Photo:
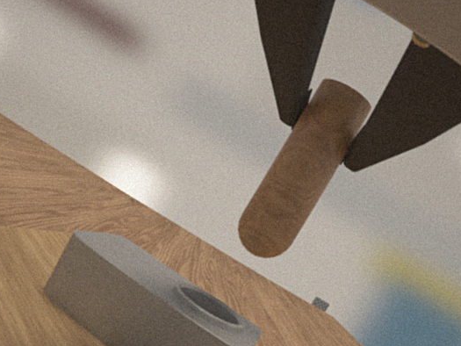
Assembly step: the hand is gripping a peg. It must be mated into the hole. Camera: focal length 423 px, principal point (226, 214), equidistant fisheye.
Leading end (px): (251, 253)
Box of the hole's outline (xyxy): [181, 284, 240, 323]
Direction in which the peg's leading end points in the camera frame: [-0.52, 0.85, 0.06]

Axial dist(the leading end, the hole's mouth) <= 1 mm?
No
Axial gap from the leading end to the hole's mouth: 23.4 mm
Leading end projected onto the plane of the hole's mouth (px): (223, 299)
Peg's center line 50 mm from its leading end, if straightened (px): (312, 153)

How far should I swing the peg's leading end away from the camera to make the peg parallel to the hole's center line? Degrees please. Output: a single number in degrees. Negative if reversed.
-2

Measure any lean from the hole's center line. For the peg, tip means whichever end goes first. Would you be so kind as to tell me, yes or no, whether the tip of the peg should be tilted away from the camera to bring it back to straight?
No

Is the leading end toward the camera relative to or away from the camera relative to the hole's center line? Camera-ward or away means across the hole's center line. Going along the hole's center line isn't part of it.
Away

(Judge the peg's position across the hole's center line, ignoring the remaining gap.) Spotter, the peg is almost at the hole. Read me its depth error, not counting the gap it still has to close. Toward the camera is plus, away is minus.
-19.9 mm
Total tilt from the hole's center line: 2°
